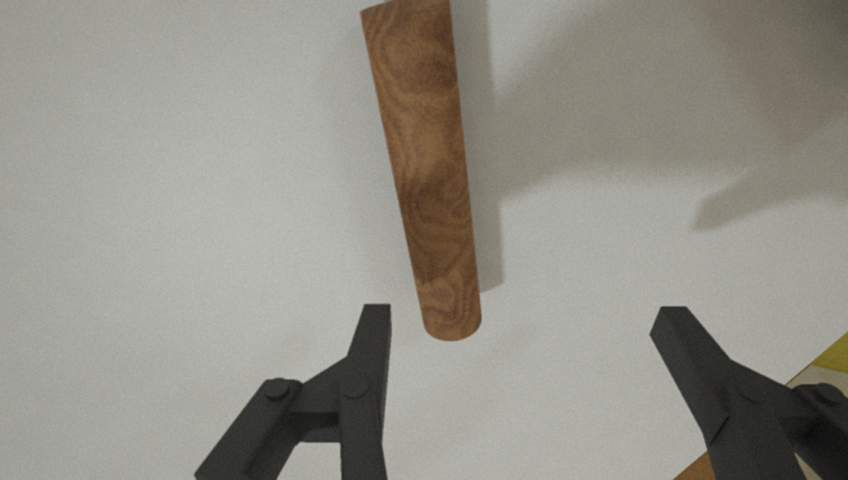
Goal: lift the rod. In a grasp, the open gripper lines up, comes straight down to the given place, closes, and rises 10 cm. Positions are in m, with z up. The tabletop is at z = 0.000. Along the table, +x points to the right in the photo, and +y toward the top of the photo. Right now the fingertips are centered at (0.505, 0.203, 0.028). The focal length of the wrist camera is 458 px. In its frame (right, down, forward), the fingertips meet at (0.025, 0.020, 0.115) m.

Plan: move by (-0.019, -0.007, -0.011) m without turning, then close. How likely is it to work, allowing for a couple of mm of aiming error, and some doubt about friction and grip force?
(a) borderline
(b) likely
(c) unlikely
c
